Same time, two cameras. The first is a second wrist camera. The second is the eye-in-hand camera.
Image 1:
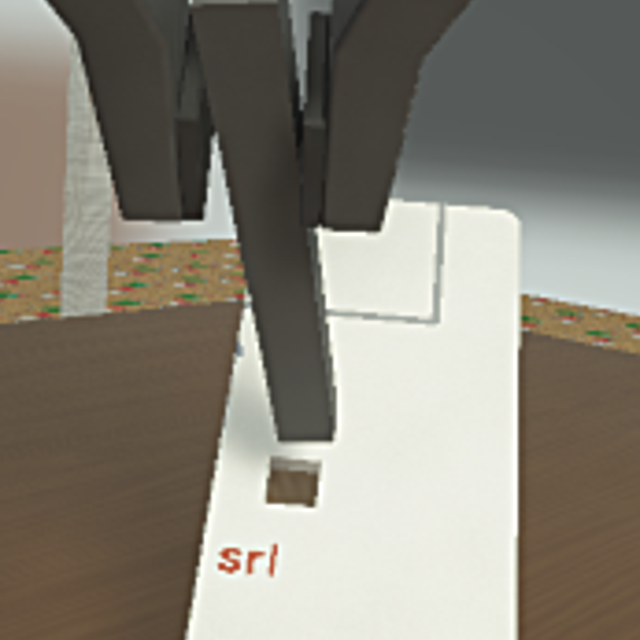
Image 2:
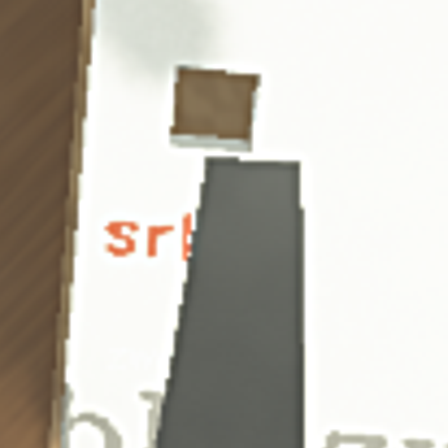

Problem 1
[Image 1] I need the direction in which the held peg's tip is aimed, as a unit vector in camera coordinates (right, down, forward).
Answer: [0.07, 0.59, 0.80]
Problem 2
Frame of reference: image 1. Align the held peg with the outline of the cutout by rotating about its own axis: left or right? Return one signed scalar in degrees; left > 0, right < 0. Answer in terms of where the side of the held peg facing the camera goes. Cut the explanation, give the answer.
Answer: 4
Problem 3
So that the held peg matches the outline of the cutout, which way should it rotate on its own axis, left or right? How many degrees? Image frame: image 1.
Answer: 4° left
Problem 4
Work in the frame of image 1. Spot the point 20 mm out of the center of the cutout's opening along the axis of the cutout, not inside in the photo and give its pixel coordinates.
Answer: (291, 424)
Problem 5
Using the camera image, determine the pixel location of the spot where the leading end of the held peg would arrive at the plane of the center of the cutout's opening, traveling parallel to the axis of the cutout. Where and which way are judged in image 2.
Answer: (238, 121)
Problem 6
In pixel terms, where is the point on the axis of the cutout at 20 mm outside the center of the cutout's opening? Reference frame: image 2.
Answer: (221, 175)
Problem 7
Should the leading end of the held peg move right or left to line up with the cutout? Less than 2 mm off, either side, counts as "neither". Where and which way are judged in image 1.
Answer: Left
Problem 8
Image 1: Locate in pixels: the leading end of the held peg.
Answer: (308, 418)
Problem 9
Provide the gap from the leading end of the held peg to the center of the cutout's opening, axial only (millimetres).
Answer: 24
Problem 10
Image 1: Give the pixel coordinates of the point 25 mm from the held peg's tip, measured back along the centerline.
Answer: (293, 327)
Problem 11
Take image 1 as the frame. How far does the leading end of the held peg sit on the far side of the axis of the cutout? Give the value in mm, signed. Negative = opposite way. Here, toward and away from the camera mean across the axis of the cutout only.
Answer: -1
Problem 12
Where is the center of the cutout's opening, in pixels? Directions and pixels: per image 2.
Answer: (214, 110)
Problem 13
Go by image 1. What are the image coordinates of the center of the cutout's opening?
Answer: (292, 481)
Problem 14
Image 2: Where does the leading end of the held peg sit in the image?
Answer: (251, 203)
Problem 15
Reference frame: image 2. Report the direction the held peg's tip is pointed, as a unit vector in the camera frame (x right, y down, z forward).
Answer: [0.09, -0.37, 0.93]
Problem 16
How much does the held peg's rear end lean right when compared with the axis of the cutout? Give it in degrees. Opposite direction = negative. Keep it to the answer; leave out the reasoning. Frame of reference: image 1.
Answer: -5
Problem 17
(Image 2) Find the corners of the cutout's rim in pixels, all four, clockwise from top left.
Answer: (176, 66), (261, 74), (251, 154), (168, 146)
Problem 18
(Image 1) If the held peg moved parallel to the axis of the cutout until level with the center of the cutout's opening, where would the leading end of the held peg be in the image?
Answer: (307, 488)
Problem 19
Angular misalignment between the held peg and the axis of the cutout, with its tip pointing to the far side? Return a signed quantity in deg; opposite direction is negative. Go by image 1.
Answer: -1
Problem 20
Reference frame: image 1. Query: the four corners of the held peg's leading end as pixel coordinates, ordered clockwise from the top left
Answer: (281, 395), (336, 394), (335, 442), (278, 442)
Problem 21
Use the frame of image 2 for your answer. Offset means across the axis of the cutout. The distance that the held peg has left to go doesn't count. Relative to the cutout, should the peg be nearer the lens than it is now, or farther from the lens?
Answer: Nearer
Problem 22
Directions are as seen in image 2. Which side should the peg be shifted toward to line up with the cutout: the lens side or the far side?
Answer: the lens side
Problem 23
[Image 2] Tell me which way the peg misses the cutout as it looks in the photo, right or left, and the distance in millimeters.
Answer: Right, 2 millimeters
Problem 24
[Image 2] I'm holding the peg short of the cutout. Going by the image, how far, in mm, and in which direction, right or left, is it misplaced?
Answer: 2 mm, right
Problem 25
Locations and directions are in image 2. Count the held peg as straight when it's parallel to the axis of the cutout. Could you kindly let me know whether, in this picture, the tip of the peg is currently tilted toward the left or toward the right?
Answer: The tip is tilted toward the right.
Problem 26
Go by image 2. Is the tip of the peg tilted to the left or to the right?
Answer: The tip is tilted to the right.
